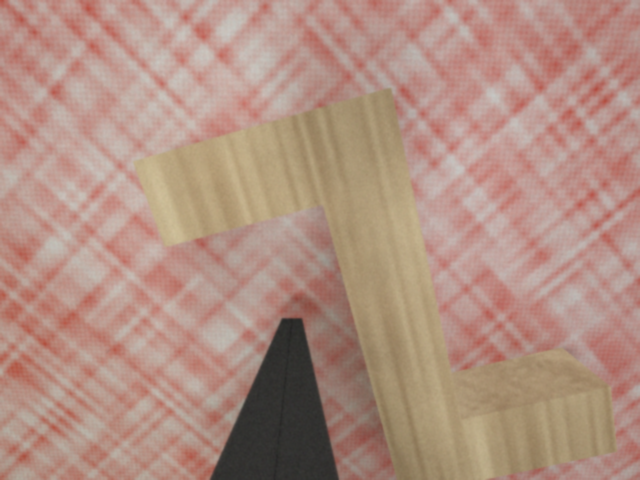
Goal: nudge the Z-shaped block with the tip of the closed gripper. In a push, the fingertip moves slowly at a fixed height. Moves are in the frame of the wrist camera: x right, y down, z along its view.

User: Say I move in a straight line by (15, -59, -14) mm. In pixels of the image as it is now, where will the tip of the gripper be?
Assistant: (338, 156)

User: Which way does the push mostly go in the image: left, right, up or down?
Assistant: up

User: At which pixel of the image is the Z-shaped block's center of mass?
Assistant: (389, 303)

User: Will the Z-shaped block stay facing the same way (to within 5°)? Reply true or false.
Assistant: false

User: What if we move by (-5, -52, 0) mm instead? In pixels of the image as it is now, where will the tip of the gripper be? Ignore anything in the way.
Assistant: (280, 184)

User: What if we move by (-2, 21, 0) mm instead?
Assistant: (287, 390)

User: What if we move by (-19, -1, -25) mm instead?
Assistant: (221, 349)

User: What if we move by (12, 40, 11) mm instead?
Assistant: (325, 426)
